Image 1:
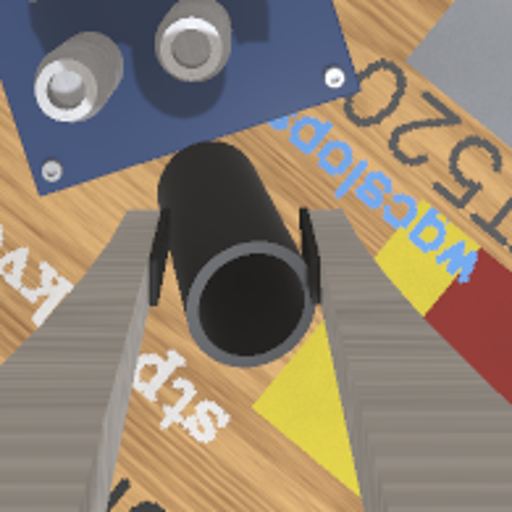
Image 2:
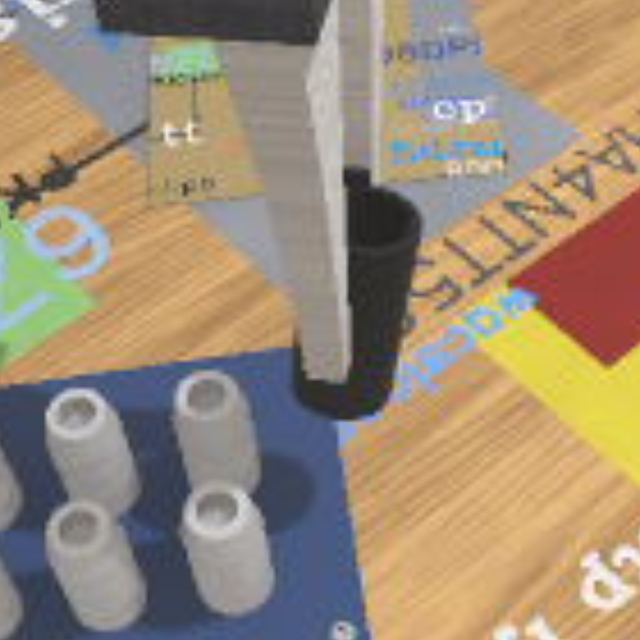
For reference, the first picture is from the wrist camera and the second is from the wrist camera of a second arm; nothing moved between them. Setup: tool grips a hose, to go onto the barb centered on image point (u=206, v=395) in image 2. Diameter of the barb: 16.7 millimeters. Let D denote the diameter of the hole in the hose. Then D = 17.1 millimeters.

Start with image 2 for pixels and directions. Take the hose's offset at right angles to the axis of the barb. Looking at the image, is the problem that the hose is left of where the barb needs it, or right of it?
It's right of it.

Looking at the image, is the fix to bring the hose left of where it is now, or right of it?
The fix is to bring it left.

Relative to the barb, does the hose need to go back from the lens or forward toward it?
Back from the lens, 6 mm.

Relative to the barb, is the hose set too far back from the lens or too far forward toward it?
Too far forward toward the lens, 6 mm.

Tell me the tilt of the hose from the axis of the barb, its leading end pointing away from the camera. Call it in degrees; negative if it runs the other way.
-8

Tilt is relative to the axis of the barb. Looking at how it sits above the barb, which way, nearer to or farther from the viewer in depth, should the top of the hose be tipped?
Toward the viewer
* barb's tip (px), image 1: [191, 48]
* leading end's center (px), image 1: [207, 189]
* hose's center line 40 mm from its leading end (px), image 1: [249, 297]
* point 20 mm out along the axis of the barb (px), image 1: [185, 65]
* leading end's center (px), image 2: [340, 384]
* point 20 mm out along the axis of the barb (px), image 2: [193, 335]
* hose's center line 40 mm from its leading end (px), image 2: [364, 227]
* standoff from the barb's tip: 5 mm
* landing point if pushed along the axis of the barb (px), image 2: [342, 398]
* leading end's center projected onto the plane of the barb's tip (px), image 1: [208, 182]
